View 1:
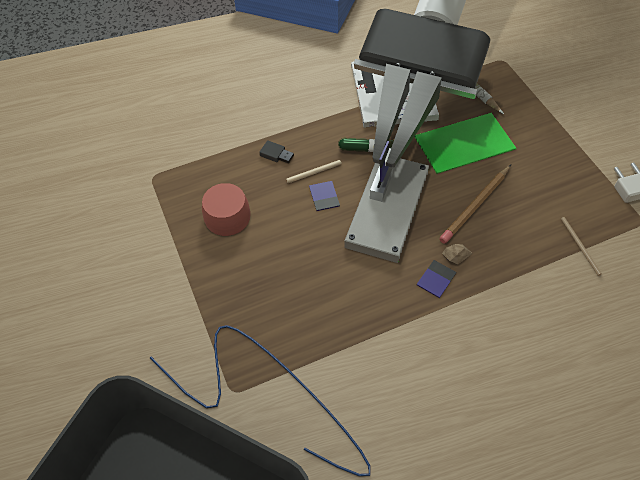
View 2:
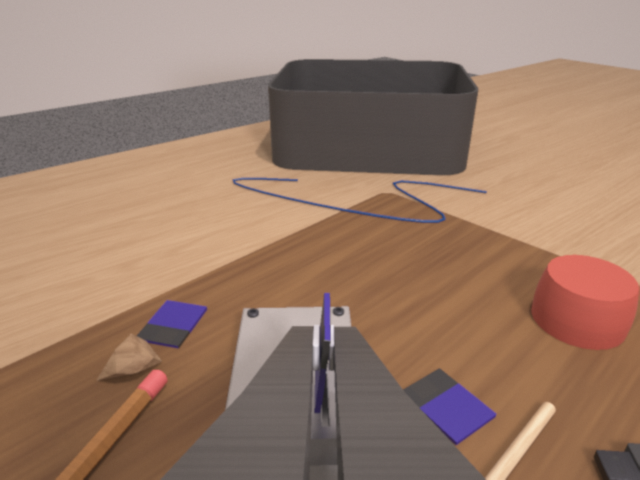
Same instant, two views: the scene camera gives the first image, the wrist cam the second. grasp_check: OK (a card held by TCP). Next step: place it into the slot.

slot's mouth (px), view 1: [381, 178]
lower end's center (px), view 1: [385, 172]
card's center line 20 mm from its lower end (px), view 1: [384, 158]
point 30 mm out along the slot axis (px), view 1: [383, 158]
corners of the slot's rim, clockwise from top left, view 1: [384, 168], [386, 169], [379, 187], [377, 187]
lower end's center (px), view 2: [317, 386]
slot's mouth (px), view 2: [324, 397]
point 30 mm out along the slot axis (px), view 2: [324, 334]
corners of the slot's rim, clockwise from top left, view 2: [320, 373], [327, 372], [329, 425], [322, 425]
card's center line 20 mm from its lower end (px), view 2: [323, 343]
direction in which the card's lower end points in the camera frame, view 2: [-0.10, 0.86, 0.50]
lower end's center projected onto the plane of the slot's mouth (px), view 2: [317, 401]
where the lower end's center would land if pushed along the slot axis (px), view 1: [384, 177]

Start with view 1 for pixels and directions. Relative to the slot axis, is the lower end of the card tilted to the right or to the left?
right

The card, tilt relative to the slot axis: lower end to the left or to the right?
right

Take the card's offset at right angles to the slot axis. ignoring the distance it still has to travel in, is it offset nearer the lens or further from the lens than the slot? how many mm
further from the lens, 0.9 mm

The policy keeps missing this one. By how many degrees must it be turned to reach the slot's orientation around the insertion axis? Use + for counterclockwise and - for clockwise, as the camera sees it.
2°

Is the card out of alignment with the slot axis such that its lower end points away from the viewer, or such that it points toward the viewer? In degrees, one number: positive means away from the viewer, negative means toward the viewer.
-1

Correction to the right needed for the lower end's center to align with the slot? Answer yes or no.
no

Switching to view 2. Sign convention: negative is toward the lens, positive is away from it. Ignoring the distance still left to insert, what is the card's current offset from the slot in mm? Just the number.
-1.5

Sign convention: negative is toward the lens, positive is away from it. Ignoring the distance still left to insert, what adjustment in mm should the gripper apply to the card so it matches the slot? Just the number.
1.5
